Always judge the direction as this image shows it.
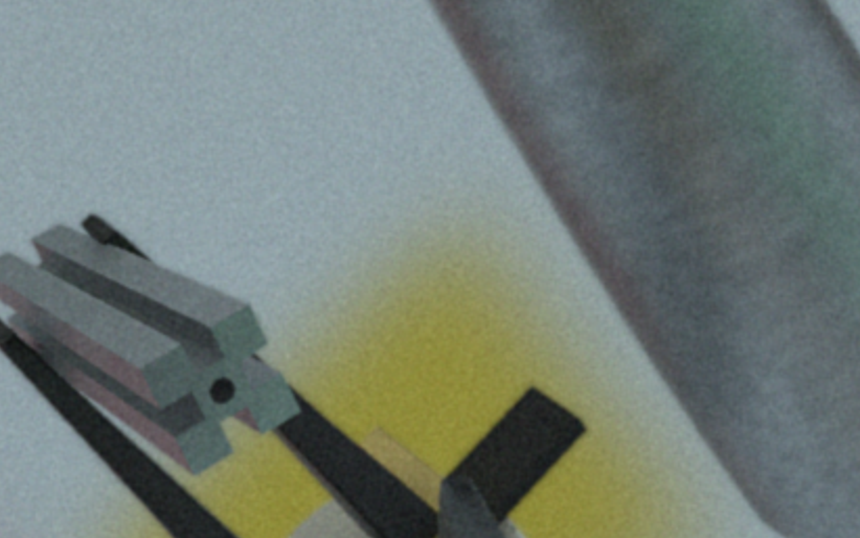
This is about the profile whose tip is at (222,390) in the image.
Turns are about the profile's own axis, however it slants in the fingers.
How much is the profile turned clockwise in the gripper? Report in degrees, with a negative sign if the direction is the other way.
+18

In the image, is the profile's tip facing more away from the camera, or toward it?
Toward

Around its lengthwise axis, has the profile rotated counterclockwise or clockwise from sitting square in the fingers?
Clockwise
